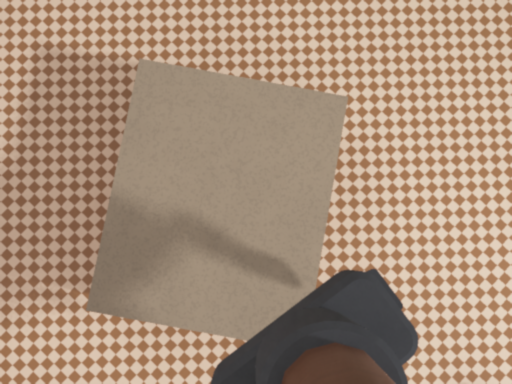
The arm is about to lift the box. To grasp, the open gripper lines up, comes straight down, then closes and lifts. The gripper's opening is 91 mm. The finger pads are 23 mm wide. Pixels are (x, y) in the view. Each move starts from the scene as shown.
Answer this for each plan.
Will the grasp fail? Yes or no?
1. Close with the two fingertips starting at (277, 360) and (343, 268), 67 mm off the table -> Yes
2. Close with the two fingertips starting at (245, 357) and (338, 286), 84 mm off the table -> Yes
